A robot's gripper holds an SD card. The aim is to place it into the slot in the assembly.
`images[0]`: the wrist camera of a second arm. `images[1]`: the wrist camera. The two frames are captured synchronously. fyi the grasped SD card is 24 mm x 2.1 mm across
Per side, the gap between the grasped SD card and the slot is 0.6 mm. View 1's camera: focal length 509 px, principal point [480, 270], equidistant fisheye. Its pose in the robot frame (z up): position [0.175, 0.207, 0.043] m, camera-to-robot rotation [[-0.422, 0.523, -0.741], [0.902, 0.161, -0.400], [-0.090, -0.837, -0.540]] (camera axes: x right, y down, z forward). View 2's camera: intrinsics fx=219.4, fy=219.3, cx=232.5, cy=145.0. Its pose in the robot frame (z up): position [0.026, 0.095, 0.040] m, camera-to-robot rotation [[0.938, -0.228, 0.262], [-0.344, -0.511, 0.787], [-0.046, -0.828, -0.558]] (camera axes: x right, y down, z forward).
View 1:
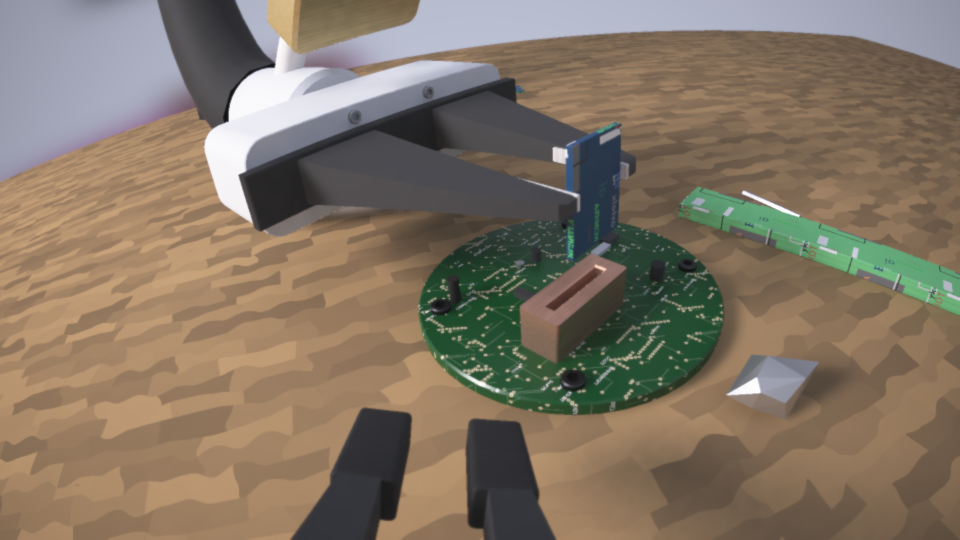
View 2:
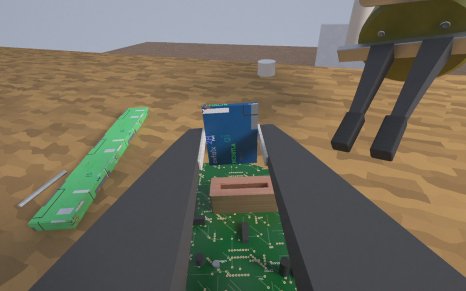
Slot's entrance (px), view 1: [576, 286]
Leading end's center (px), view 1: [593, 242]
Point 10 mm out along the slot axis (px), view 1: [576, 257]
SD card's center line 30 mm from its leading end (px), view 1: [595, 140]
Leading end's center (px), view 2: [233, 163]
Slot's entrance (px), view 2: [243, 185]
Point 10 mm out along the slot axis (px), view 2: [243, 171]
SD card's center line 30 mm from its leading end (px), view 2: [230, 108]
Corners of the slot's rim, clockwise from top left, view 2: [220, 184], [267, 182], [268, 186], [220, 188]
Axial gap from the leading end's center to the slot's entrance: 13.4 mm
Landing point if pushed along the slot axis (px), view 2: [234, 182]
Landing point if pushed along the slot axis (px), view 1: [592, 281]

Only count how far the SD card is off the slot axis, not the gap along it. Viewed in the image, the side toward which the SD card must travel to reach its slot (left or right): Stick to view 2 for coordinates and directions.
Right

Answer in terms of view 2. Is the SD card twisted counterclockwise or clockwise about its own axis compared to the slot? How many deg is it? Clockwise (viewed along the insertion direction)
Counterclockwise, 1°

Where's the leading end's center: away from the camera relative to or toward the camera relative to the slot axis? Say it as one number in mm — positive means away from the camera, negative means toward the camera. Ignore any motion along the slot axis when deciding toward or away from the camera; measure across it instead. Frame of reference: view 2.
+2.4

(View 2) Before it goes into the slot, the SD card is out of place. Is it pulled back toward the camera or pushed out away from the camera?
Pushed out
